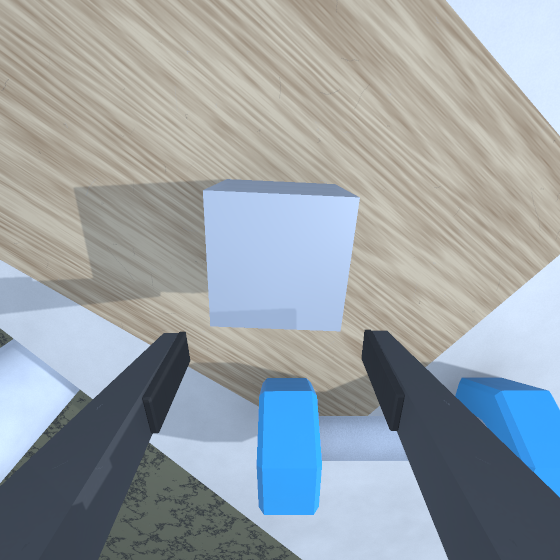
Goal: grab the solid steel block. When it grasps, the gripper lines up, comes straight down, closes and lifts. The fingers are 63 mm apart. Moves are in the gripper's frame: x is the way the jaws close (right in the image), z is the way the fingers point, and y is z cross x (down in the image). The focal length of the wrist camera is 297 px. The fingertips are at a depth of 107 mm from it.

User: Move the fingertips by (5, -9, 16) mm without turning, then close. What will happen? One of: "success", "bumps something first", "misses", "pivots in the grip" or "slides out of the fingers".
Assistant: misses

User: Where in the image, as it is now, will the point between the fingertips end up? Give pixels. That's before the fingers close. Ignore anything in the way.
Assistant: (288, 302)
